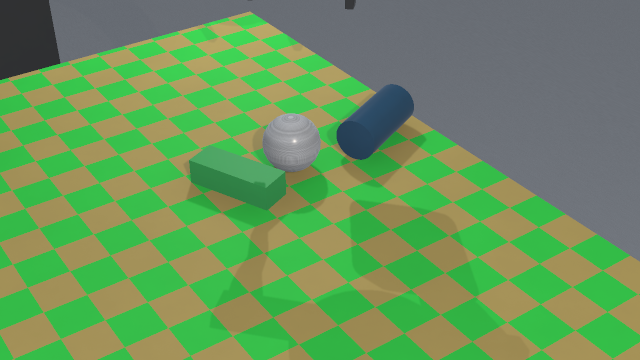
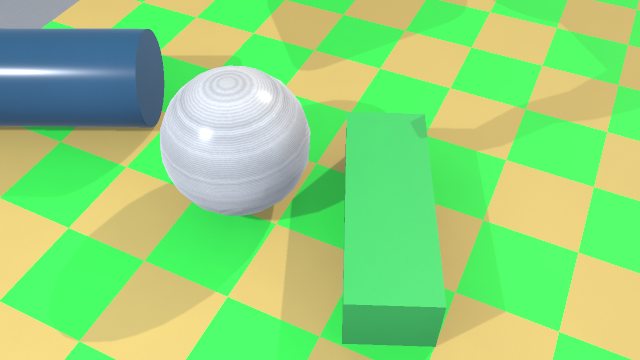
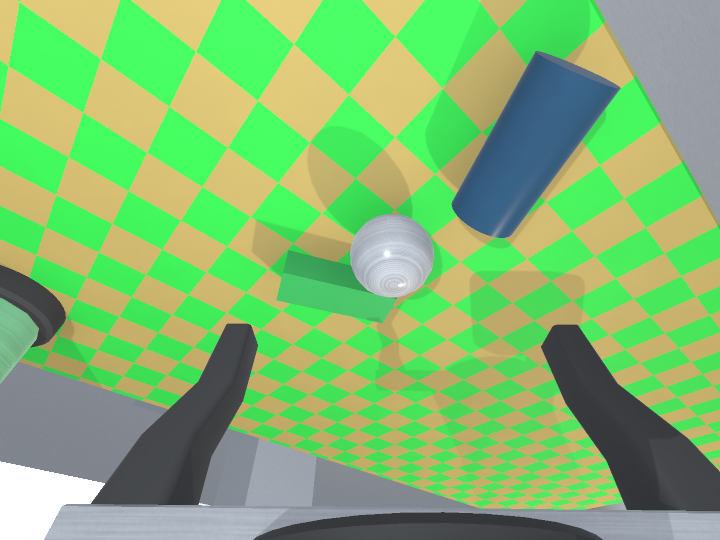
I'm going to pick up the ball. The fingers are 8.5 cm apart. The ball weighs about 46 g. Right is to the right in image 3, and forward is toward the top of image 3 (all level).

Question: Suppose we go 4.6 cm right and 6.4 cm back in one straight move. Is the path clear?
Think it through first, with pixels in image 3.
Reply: Path of the gripper's tip: (399, 336) to (499, 431)
Height above the table: 13.5 cm to 13.5 cm
Nothing is in the way.
Answer: Yes.
